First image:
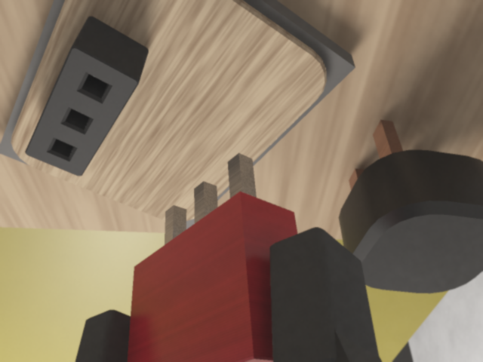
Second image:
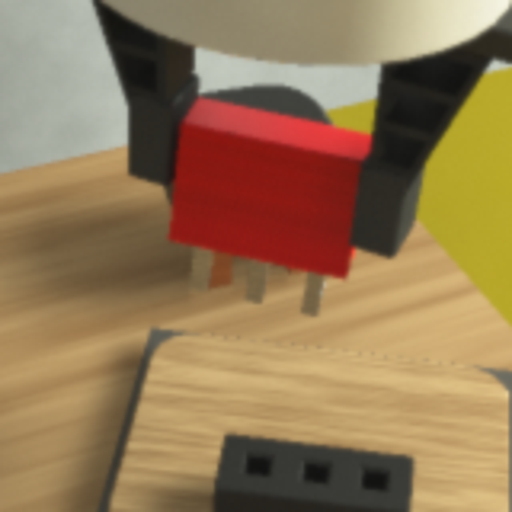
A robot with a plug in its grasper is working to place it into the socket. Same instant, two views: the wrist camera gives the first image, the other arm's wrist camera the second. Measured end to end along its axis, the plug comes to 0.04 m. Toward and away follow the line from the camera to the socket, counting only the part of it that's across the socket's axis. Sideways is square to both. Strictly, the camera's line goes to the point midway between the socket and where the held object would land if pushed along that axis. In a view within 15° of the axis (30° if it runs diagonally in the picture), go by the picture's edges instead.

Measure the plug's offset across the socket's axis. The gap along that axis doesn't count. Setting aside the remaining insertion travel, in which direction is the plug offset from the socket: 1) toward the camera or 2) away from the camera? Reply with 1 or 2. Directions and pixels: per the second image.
2
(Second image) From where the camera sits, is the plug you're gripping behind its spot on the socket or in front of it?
Behind
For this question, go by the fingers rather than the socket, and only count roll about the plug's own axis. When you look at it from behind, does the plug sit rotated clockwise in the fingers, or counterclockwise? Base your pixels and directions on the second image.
counterclockwise
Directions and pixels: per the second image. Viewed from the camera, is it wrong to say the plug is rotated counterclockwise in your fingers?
No
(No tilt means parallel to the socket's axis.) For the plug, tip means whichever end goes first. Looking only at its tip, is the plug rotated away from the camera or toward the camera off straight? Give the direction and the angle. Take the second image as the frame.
Toward the camera, 9°
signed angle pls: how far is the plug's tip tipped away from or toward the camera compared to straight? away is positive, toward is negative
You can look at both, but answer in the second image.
-9°
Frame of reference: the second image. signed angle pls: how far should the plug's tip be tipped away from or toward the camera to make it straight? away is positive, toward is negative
+9°
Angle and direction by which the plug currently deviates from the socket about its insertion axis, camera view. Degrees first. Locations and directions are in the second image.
4° clockwise
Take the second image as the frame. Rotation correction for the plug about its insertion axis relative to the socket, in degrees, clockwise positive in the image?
-4
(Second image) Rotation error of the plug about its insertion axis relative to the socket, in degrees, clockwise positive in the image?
+4
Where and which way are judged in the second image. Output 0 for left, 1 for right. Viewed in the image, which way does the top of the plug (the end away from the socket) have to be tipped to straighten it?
0
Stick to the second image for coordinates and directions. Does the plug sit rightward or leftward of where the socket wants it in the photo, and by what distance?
Leftward, 15 mm
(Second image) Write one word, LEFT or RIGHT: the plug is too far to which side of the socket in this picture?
LEFT
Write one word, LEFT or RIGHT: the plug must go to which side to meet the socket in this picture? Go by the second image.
RIGHT
